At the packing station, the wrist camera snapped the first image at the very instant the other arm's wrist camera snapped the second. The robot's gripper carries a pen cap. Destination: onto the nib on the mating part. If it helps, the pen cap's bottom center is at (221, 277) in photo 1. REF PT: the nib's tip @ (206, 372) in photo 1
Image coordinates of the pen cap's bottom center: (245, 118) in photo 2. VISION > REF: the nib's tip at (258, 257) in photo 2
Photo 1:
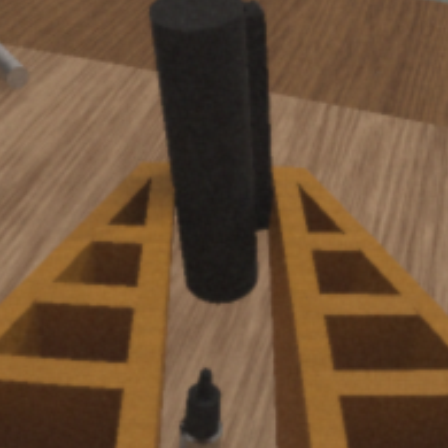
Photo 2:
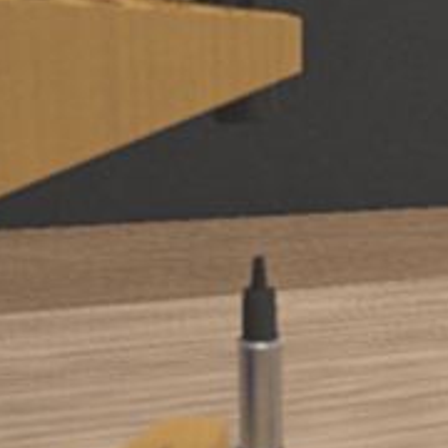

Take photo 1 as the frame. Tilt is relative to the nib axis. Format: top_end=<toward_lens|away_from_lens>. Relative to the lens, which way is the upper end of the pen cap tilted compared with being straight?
top_end=toward_lens
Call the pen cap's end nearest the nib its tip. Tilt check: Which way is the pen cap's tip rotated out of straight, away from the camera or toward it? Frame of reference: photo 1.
The tip is rotated 5° away from the camera.
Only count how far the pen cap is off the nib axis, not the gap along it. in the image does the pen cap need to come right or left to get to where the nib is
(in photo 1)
left
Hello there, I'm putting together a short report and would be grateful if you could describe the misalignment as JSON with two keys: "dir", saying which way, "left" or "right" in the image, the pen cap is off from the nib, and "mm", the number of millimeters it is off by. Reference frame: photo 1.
{"dir": "right", "mm": 1.2}
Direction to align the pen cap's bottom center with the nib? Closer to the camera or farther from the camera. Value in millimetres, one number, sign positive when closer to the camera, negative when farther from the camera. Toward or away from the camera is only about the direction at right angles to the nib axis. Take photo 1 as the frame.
-2.8
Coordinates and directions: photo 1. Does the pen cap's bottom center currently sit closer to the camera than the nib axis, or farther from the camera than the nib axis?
closer
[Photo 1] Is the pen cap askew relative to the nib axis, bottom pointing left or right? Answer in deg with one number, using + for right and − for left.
7
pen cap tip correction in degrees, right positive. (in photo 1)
-7
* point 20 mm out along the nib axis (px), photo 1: (212, 286)
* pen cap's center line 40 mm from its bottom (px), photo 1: (199, 40)
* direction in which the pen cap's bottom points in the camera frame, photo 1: [0.12, 0.80, 0.59]
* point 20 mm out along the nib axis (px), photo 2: (257, 143)
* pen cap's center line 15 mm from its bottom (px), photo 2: (231, 26)
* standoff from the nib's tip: 24.6 mm
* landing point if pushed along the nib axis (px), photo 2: (247, 261)
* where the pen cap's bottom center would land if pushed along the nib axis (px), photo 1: (212, 385)
